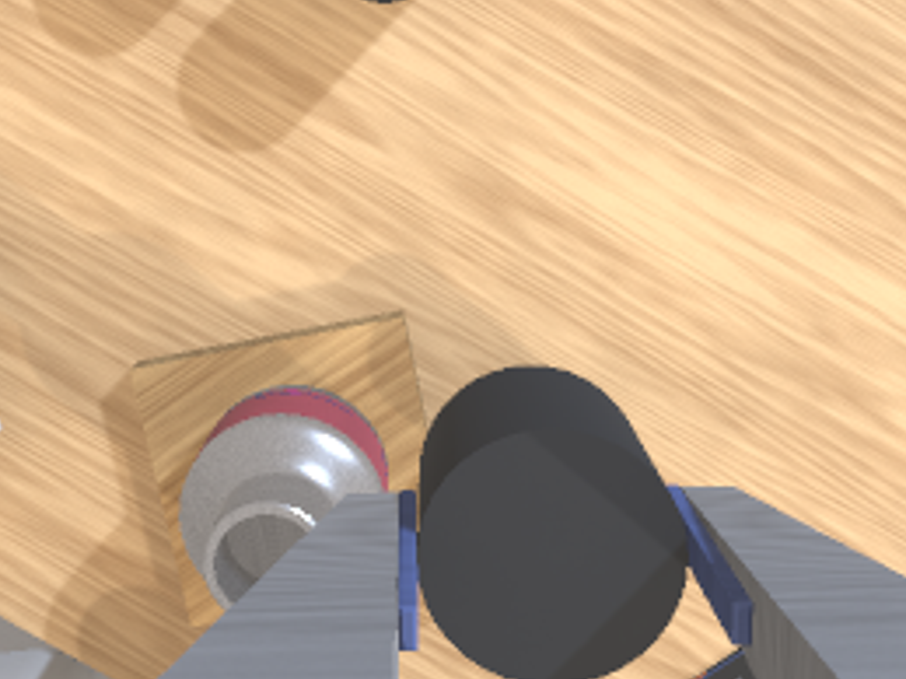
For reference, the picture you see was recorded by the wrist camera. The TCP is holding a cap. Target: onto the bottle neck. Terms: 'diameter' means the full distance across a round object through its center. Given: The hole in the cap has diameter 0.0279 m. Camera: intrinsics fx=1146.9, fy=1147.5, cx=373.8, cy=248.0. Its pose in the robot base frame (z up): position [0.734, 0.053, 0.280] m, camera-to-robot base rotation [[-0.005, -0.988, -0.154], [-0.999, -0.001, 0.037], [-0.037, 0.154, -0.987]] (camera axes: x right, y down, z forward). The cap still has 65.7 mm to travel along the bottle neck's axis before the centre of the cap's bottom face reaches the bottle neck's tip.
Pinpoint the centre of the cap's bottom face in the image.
(529, 472)
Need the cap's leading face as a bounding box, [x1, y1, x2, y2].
[419, 364, 641, 577]
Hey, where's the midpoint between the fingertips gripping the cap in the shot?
(538, 504)
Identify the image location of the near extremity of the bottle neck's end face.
(272, 506)
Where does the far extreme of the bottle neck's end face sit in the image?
(263, 625)
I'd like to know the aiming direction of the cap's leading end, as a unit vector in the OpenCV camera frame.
[0.05, -0.14, 0.99]
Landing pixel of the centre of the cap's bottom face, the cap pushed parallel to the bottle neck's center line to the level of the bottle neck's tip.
(497, 355)
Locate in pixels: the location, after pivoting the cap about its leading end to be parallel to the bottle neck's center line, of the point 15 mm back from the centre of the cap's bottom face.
(541, 513)
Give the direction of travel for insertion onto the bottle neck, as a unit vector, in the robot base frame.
[0.00, 0.00, -1.00]
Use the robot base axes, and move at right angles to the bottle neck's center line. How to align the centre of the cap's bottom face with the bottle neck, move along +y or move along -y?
+y
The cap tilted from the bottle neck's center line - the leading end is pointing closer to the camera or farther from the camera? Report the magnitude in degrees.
1° farther
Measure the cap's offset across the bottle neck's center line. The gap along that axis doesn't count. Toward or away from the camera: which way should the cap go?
Away from the camera
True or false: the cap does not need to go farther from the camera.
False
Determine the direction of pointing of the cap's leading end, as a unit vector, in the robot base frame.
[-0.01, -0.01, -1.00]
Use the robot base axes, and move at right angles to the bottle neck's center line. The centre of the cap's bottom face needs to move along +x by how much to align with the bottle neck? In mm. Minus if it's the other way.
-44.1
